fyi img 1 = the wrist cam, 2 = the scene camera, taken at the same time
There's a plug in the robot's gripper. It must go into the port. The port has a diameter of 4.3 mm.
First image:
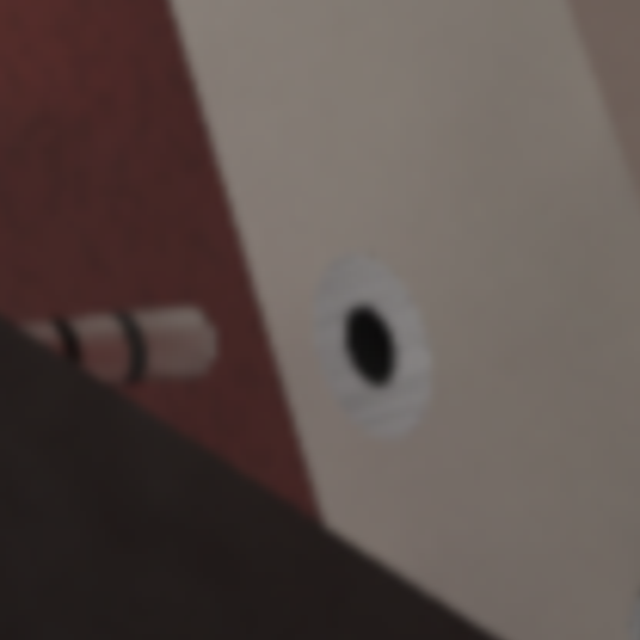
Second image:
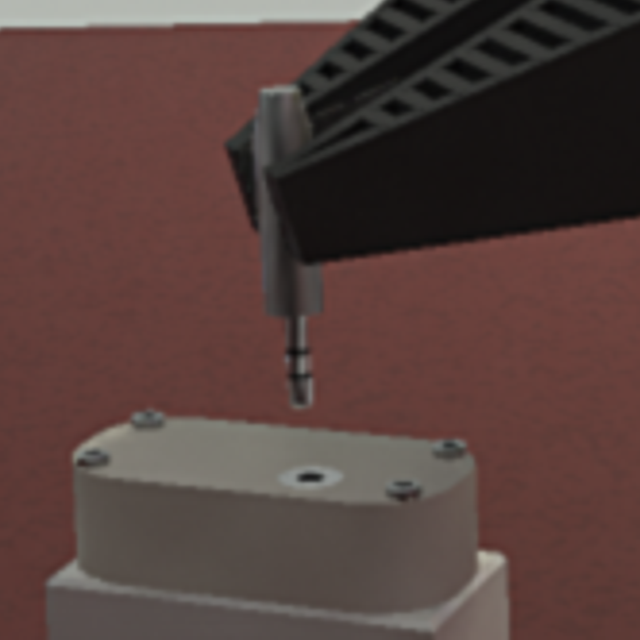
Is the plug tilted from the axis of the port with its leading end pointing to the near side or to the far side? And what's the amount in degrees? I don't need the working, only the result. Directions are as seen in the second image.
2° to the near side
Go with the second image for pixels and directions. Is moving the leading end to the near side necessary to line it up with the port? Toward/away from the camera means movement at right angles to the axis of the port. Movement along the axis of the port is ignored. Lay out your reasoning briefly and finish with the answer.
The second image: leading end at (301, 406), port at (310, 477)
The first image: leading end at (201, 340), port at (370, 345)
Let g be the gap along the axis, d the offset away from the second image's camera, and s the offset to the right in the second image
s ≈ -0.8 mm
In the second image it looks 10.2 mm out along the axis: 0.95 g + 0.31 d = 10.2
In the first image it looks 7.7 mm out along the axis: 0.82 g - 0.5 d - 0.28 s = 7.7
Solving: g = 10.2 mm, d = 1.7 mm
Final answer: yes
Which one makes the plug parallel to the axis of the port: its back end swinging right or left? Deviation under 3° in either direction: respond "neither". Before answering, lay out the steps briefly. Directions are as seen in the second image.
Leading end at (301, 406)
30 mm back along its center line: (287, 201)
If it were straight, that would be at (292, 203)
The difference has a component of 5.2 px left
At about 6.91 px/mm, that's 5.2 / 6.91 = 0.8 mm
Its back end leans asin(0.8 / 30) = 2° that way, so its leading end points right
Final answer: neither
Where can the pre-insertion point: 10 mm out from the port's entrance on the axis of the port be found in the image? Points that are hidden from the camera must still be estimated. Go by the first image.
(200, 372)
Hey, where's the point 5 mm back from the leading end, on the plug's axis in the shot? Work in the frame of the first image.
(113, 349)
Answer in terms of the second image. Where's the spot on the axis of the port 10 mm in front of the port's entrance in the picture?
(307, 410)
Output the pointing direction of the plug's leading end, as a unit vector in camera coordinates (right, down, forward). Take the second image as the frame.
[0.07, 1.00, 0.04]
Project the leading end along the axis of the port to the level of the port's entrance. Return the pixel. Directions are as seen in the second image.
(304, 474)
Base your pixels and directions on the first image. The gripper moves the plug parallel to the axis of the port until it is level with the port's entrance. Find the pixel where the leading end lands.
(374, 313)
